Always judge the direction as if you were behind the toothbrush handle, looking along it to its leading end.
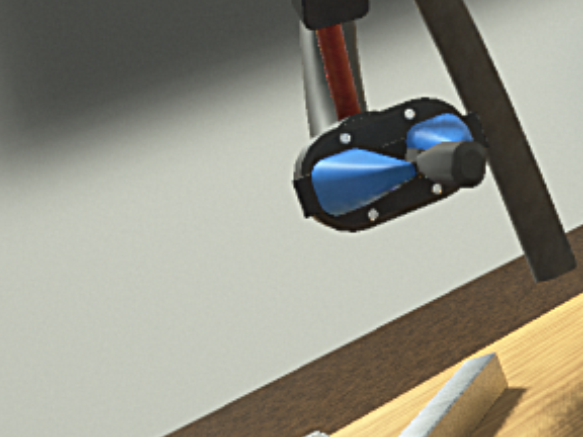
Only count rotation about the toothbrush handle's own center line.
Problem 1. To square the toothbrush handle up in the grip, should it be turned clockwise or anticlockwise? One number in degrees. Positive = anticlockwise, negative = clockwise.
-27
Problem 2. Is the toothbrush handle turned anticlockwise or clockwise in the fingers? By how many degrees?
Anticlockwise, 27°
